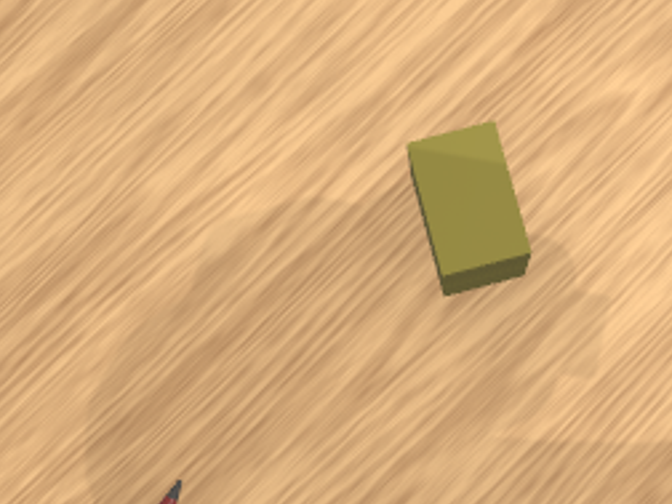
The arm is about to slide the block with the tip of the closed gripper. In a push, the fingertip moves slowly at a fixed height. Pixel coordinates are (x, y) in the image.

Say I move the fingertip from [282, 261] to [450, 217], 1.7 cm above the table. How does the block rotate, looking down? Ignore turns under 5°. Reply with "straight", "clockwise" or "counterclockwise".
straight
